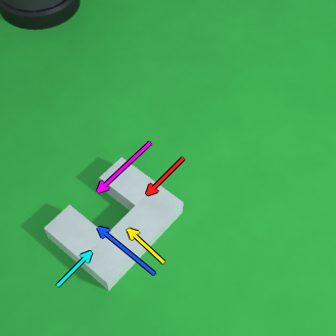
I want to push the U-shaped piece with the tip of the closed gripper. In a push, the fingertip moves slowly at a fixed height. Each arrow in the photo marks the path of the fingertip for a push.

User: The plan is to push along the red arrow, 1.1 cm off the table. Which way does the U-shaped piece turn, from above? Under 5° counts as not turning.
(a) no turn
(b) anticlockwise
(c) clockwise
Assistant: a
